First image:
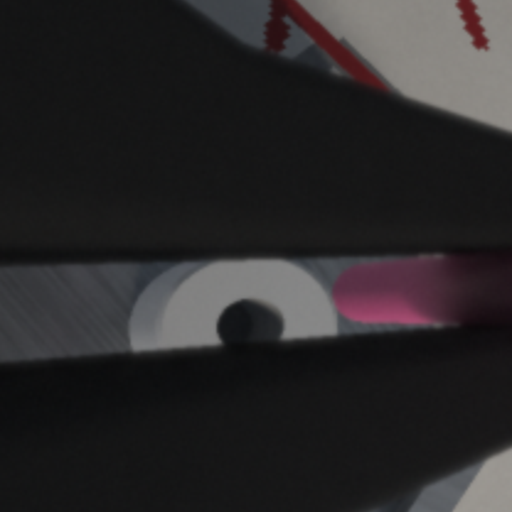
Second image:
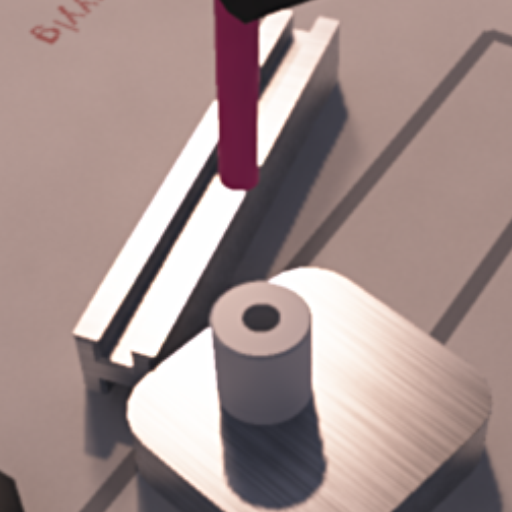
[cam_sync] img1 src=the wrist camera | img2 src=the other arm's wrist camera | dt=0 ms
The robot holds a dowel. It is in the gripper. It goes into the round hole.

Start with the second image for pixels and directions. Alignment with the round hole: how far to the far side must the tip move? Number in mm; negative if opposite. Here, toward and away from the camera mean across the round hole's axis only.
2.8

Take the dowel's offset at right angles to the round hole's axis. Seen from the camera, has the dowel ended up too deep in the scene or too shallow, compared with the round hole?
Too shallow

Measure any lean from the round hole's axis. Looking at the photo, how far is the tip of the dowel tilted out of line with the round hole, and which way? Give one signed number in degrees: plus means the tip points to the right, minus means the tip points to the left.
-2°

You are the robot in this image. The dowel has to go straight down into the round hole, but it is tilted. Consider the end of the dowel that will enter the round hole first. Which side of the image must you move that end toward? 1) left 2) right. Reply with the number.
2
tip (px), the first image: (366, 292)
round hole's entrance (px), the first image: (251, 325)
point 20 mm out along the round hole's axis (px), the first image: (310, 326)
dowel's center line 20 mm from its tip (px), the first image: (444, 289)
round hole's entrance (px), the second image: (261, 317)
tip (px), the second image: (238, 178)
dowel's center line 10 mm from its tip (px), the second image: (237, 102)
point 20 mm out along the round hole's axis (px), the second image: (256, 199)
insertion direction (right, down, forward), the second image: [0.01, 0.61, 0.80]
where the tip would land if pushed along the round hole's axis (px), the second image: (248, 335)
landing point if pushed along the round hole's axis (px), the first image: (282, 297)

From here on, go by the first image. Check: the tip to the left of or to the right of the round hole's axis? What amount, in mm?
right, 2.1 mm

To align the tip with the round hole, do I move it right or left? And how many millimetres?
left, 2.1 mm
